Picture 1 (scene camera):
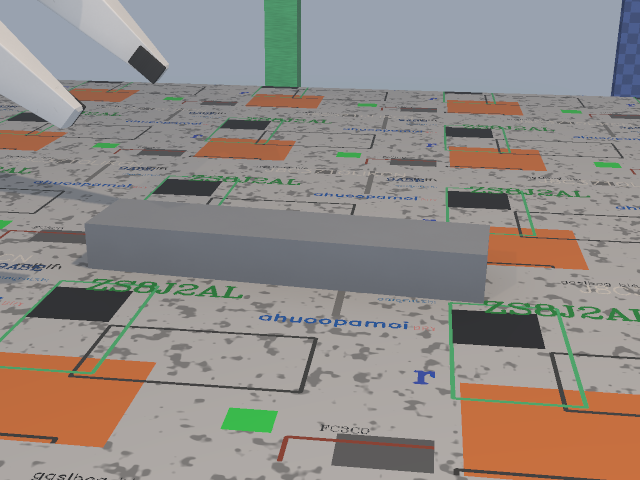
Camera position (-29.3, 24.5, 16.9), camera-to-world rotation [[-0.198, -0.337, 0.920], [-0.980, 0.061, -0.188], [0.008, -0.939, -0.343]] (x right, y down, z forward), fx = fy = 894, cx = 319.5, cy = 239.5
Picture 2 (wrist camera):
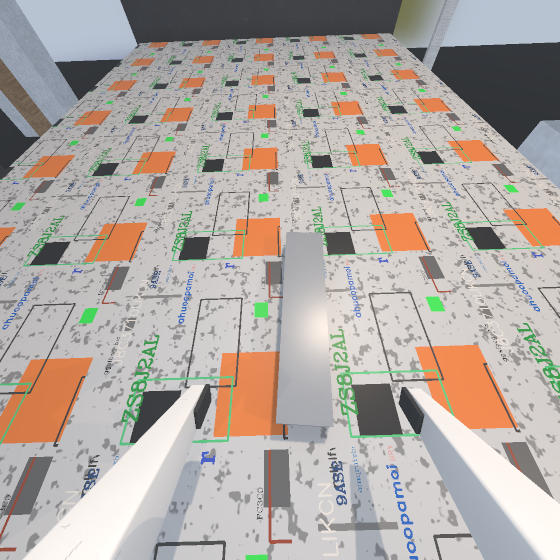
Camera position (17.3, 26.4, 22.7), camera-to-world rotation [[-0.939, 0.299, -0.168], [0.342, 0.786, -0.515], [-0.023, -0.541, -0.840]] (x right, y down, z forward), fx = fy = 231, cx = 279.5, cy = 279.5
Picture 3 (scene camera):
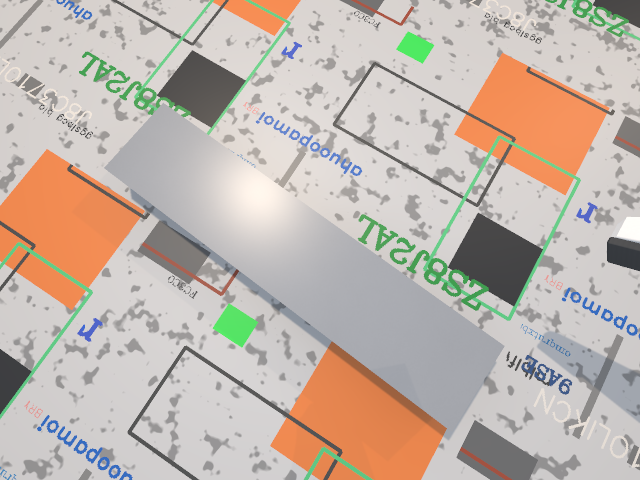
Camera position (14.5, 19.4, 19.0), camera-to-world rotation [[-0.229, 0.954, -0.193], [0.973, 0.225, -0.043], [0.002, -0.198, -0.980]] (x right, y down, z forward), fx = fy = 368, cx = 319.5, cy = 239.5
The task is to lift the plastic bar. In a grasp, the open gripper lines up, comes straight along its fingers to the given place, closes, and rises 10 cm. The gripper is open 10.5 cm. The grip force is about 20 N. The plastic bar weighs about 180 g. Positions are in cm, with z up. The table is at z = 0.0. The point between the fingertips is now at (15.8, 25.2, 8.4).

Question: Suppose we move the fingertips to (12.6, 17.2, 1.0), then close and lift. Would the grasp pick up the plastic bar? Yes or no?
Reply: Yes

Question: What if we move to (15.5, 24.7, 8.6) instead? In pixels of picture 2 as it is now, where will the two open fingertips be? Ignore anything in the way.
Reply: (213, 380) and (400, 383)

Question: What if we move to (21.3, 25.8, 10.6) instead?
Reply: (71, 448) and (316, 454)
